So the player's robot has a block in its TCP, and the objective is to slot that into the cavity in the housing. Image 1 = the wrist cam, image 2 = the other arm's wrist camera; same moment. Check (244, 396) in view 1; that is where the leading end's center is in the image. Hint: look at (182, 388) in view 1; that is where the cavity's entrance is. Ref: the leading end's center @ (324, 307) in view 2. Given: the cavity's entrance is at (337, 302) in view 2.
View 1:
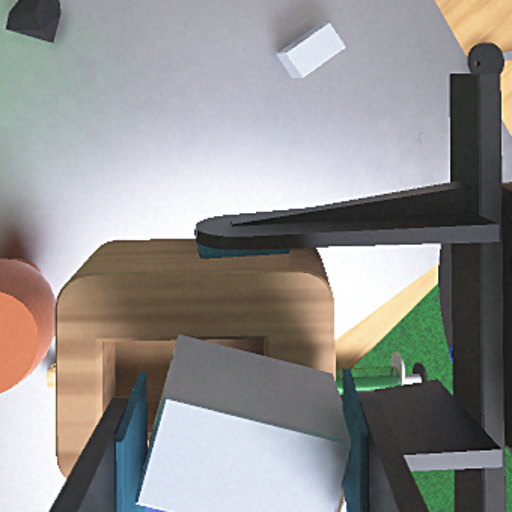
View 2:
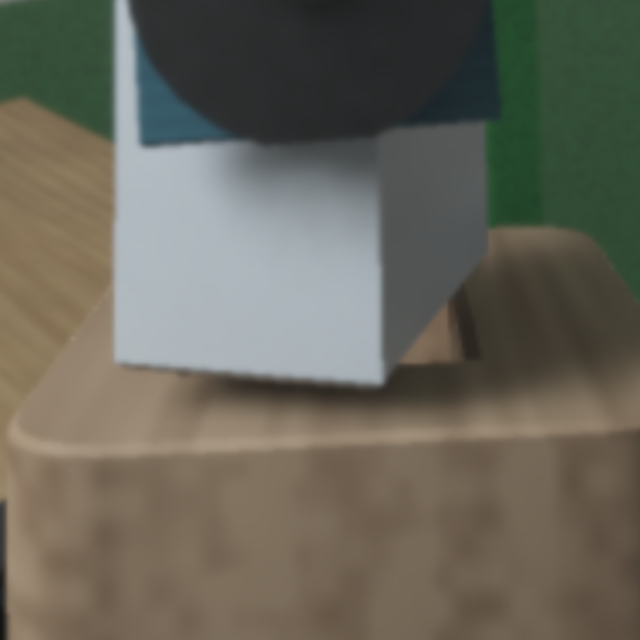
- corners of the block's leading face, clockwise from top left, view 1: (180, 336), (328, 374), (307, 455), (158, 418)
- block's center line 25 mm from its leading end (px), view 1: (245, 471)
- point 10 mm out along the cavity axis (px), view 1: (176, 415)
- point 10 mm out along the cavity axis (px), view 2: (332, 170)
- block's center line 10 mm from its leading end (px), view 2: (322, 162)
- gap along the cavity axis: 2.6 mm
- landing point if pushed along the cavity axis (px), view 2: (325, 347)
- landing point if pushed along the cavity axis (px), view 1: (244, 389)

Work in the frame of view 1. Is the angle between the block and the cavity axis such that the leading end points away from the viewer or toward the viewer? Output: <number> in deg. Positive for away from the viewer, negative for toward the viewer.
2.0

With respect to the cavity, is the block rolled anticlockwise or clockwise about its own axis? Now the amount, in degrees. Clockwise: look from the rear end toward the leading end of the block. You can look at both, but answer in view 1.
clockwise, 16.0°

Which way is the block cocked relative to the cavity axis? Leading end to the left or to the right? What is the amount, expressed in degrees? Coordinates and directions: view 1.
left, 1.6°

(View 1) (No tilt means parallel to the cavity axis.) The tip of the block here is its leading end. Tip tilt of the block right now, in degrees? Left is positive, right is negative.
+1.6°

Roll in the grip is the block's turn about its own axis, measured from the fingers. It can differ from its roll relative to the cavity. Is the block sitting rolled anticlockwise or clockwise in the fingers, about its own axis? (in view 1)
clockwise

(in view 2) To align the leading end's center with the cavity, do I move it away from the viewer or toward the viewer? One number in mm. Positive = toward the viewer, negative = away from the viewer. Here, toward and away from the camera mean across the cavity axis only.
-12.3

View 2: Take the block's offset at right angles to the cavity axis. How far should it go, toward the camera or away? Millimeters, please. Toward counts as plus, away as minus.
-12.3 mm
